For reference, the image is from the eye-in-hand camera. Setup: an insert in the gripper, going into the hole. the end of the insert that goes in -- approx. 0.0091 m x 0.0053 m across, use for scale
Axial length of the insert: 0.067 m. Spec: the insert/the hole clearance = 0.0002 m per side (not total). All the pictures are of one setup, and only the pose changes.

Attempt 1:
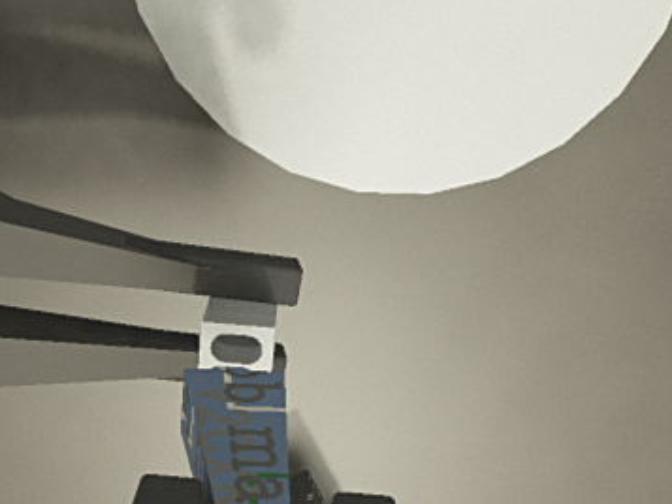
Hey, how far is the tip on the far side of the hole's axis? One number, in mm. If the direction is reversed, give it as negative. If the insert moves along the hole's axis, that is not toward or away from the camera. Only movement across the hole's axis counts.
0.1
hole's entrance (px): (236, 349)
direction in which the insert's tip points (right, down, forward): [-0.10, -0.30, 0.95]
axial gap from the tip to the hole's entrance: 13.6 mm

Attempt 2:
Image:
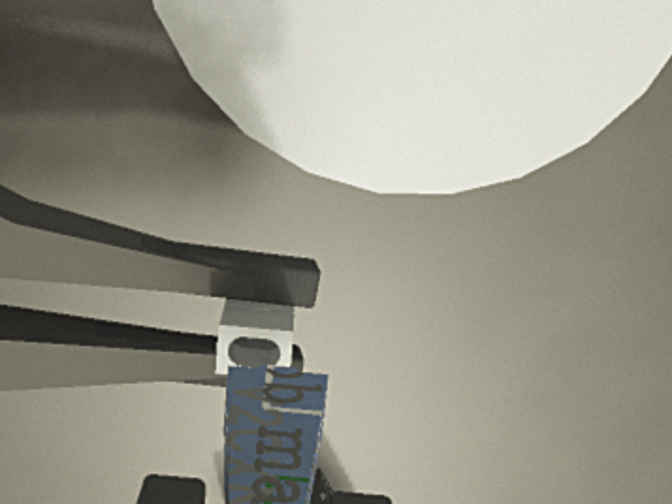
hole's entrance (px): (254, 352)
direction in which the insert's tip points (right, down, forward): [0.04, -0.31, 0.95]
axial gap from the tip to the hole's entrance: 10.8 mm

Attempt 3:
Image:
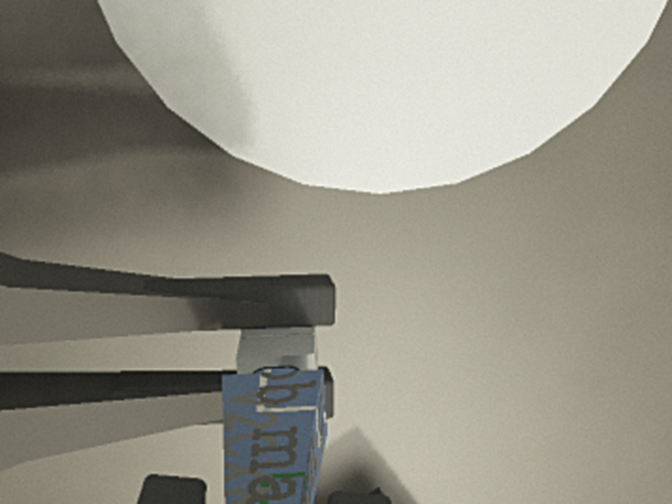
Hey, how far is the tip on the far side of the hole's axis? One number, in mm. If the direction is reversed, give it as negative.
0.0
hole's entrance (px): (277, 382)
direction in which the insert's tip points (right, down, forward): [0.04, -0.29, 0.96]
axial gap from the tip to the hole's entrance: 0.2 mm

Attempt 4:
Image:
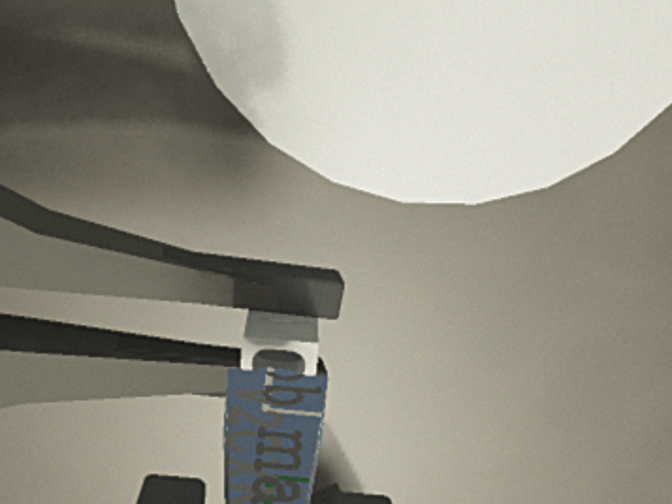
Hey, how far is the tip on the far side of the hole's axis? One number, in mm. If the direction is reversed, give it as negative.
0.0
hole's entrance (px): (278, 364)
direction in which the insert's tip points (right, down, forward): [0.04, -0.29, 0.96]
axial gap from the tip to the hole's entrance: 7.6 mm
